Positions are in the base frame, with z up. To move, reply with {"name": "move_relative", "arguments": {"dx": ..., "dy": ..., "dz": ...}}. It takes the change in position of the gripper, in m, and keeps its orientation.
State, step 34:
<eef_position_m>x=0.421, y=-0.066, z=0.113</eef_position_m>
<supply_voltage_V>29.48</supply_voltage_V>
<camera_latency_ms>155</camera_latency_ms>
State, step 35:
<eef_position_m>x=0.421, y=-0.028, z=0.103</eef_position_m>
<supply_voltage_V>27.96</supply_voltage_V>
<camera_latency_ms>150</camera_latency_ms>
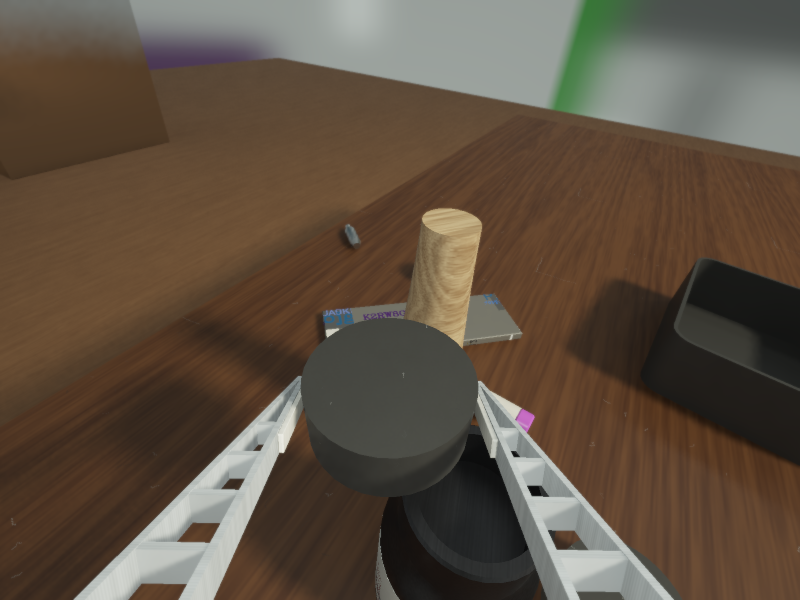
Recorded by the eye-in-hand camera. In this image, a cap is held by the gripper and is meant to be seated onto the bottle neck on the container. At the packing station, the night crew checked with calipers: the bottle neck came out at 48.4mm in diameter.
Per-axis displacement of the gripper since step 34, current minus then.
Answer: x=0.000, y=0.038, z=-0.010
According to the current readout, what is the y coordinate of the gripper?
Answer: -0.028 m
